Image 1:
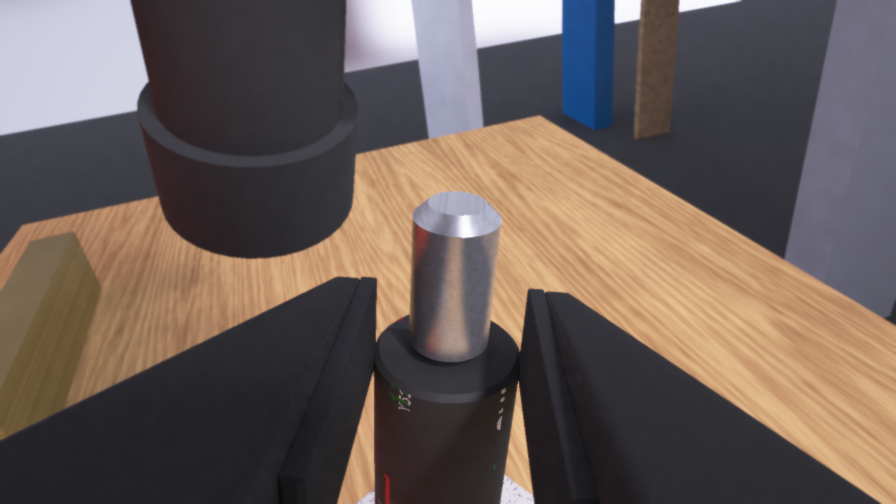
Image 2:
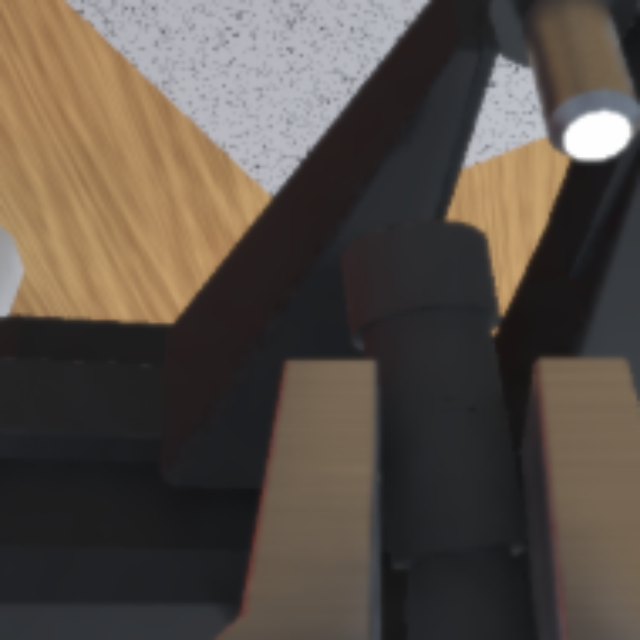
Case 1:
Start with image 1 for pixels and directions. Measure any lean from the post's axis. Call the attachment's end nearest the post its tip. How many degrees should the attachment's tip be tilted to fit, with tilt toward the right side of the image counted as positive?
4°
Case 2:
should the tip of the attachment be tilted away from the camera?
no
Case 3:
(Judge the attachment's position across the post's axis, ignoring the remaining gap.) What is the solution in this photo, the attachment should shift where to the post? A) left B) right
B
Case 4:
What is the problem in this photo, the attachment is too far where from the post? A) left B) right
A
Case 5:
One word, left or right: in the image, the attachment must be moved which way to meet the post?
right
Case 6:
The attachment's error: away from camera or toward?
Toward the camera.
